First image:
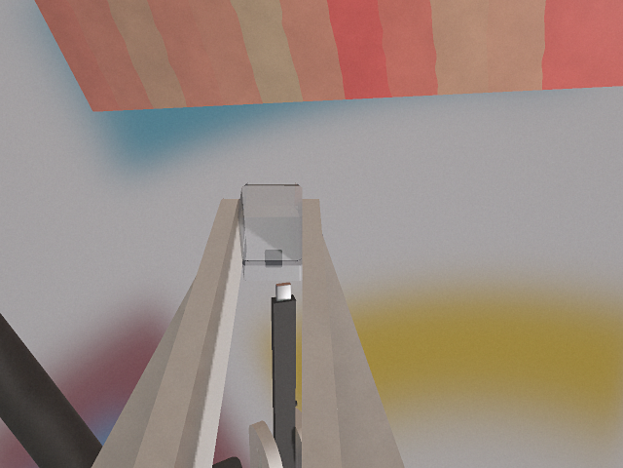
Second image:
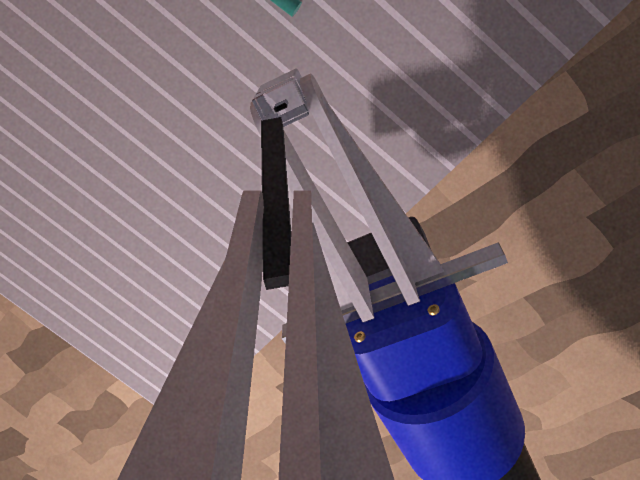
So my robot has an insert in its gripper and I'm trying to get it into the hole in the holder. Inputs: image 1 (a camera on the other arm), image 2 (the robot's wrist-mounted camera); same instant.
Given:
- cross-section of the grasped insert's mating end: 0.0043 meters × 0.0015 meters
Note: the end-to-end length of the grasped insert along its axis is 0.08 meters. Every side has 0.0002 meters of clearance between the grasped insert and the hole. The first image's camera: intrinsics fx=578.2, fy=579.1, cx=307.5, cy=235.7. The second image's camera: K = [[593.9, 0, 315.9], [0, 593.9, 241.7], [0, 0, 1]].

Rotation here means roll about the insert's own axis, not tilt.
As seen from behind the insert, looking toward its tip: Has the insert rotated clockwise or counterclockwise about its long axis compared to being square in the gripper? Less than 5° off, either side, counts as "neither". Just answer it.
Counterclockwise
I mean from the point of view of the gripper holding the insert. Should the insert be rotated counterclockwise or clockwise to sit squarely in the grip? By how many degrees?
Clockwise, 9.2°
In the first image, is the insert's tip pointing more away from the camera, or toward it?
Toward
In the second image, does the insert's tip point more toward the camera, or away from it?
Away
